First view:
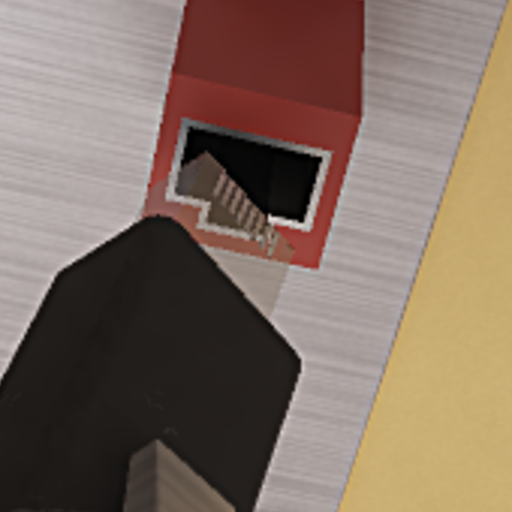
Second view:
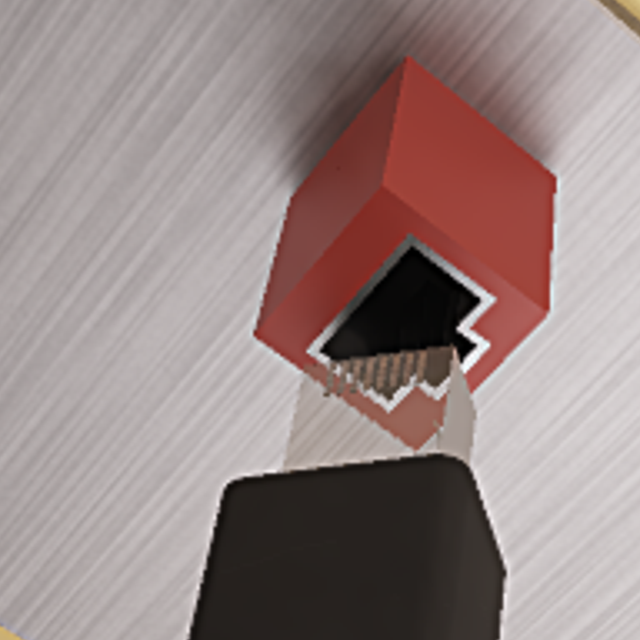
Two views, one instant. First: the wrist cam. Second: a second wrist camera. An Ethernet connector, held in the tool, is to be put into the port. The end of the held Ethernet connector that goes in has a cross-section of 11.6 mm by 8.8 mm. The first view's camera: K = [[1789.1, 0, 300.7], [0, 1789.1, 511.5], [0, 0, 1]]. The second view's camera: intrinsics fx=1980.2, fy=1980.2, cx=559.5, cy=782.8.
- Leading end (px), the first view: (224, 217)
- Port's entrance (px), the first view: (247, 175)
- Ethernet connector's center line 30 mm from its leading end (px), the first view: (127, 442)
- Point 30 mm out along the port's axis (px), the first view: (224, 378)
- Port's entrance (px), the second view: (399, 325)
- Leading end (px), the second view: (391, 387)
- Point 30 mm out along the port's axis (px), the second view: (361, 557)
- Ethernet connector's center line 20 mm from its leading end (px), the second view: (358, 581)
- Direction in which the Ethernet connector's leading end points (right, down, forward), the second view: [0.06, -0.79, 0.61]
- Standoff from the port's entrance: 6.0 mm
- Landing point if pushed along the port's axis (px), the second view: (398, 345)
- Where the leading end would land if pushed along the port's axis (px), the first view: (228, 181)

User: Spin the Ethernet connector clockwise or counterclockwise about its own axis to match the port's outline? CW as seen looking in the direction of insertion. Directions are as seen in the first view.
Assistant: Counterclockwise

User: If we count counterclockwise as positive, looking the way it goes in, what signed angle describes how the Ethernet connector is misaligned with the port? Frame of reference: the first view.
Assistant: -37°

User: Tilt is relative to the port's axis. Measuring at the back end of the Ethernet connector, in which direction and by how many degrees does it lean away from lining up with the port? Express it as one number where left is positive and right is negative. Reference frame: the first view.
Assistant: +9°

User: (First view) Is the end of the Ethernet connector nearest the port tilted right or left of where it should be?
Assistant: right

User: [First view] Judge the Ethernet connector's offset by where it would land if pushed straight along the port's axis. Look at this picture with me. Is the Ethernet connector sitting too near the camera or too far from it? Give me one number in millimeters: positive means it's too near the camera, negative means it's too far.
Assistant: -0.8 mm

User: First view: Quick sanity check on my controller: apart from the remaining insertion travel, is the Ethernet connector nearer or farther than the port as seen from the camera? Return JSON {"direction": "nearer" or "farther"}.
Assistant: {"direction": "farther"}

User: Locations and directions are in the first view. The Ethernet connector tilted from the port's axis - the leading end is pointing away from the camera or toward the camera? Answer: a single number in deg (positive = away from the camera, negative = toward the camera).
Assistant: -4

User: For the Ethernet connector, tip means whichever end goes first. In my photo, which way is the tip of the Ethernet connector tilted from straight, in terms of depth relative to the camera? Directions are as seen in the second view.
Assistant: Toward the camera

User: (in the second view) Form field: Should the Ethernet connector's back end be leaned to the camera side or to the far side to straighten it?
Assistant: The back end should be leaned 10° to the camera side.
